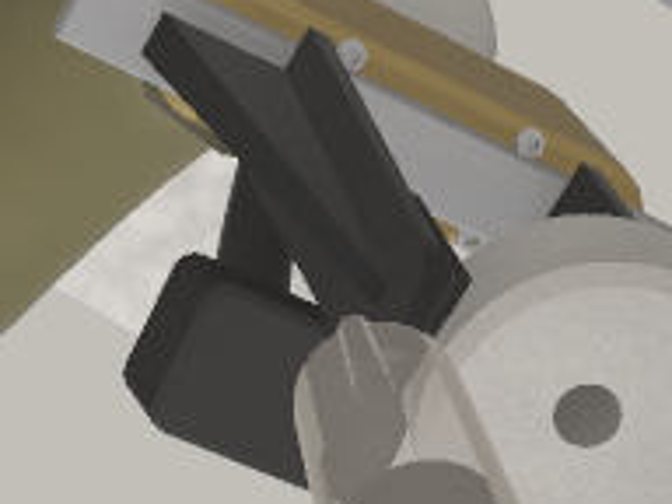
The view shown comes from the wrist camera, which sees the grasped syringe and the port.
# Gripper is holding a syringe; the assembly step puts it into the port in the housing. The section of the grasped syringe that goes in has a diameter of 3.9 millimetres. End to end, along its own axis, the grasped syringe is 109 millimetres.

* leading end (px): (353, 329)
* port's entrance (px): (587, 415)
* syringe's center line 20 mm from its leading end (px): (379, 406)
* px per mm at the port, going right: 9.1
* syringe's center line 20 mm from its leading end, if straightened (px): (368, 417)
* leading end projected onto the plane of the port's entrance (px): (344, 275)

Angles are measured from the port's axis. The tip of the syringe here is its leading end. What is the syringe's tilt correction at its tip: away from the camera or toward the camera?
The tip needs 2° toward the camera.

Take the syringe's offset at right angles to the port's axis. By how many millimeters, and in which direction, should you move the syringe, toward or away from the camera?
24 mm away from the camera

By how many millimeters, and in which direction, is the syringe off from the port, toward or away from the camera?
24 mm toward the camera
